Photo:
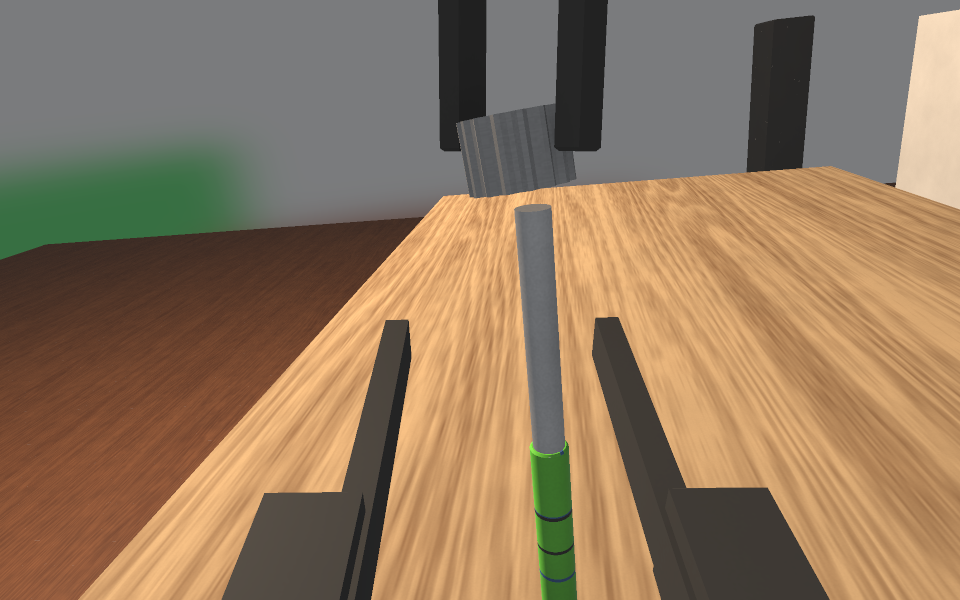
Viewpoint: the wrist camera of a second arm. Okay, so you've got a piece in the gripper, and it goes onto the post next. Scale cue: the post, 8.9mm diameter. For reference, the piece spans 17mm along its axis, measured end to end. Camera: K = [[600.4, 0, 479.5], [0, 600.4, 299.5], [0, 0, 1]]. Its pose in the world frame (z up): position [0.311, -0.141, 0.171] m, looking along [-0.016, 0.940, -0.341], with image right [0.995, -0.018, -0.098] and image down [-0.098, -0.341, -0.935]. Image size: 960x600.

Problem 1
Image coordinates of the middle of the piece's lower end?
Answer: (522, 187)

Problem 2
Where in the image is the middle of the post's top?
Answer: (532, 207)

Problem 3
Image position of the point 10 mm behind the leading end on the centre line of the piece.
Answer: (515, 144)

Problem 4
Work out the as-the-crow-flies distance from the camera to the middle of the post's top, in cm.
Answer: 14.6 cm

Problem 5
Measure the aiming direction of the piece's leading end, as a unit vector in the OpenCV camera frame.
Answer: [0.18, 0.95, 0.25]

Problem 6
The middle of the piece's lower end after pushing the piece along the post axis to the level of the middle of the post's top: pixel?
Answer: (524, 208)

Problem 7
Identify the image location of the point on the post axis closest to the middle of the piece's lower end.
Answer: (531, 186)

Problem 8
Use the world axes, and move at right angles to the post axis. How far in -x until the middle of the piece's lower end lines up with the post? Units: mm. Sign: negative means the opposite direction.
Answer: -2.1

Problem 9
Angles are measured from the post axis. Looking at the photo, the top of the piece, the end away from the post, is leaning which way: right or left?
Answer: left

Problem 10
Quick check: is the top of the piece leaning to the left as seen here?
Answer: Yes.

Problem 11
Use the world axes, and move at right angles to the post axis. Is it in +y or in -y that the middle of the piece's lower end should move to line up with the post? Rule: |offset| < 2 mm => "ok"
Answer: ok

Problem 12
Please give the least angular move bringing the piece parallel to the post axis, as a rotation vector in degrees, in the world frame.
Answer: [5, 5, 0]

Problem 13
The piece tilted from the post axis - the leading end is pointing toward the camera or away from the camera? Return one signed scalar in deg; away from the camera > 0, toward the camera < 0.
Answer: -5

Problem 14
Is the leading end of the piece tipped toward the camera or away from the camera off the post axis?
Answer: Toward

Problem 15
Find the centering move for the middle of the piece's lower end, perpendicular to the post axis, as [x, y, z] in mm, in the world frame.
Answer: [2.1, 0.1, 0.0]

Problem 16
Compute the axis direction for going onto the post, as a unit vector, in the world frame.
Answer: [0.00, 0.00, -1.00]

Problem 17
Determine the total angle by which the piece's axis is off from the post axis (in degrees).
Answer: 7
